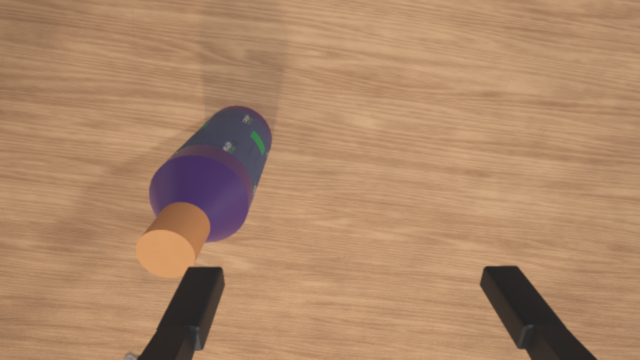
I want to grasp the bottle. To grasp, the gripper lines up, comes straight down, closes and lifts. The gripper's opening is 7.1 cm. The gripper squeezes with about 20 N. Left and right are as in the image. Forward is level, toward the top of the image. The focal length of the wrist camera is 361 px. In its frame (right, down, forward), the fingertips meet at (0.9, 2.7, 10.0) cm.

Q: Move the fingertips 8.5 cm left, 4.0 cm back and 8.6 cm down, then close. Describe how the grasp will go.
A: It's held firmly, and lifts cleanly.

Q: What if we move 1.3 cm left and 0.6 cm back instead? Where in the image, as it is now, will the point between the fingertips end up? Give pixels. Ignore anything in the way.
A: (305, 292)

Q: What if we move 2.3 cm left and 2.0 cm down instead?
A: (278, 236)
